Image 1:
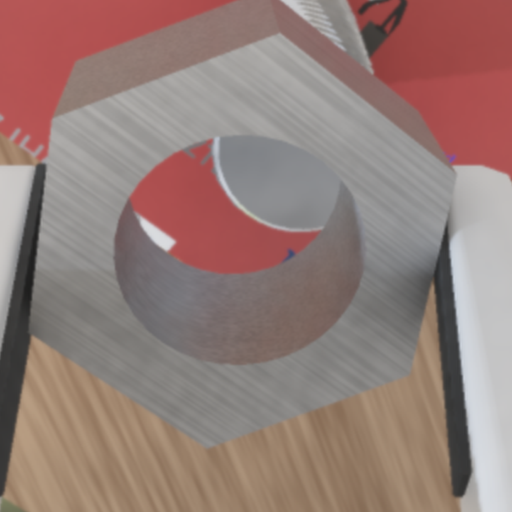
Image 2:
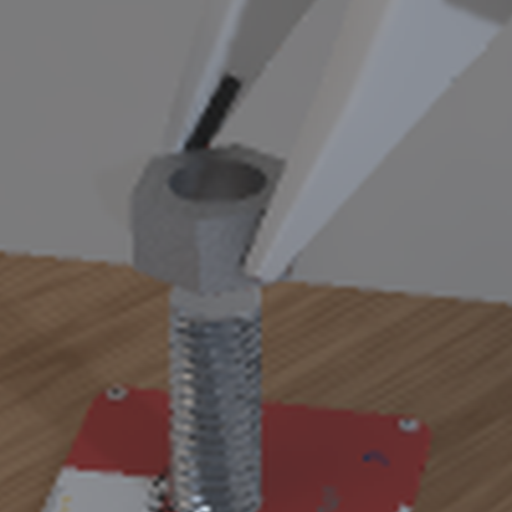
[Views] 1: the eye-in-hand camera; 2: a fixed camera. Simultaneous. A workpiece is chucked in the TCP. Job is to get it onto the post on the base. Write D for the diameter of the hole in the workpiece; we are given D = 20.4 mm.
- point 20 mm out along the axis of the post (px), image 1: (308, 228)
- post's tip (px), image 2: (215, 294)
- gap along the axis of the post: 1.35 cm
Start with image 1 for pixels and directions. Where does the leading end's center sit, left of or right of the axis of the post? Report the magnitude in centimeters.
left, 0.68 cm
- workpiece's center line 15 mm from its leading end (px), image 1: (240, 243)
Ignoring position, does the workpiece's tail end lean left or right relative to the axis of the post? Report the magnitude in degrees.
right, 4 degrees
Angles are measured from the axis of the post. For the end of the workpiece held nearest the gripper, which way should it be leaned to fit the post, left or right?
left
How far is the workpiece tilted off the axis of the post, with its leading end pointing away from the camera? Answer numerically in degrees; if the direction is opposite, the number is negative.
0
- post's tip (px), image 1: (302, 152)
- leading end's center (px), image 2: (220, 255)
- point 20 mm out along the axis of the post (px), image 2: (215, 211)
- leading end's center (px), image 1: (234, 177)
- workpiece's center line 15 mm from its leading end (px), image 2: (217, 190)
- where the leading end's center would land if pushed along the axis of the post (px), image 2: (220, 312)
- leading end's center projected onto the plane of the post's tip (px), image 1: (239, 131)
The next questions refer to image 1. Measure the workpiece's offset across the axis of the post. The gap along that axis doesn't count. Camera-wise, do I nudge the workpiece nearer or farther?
farther
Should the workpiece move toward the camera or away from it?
away
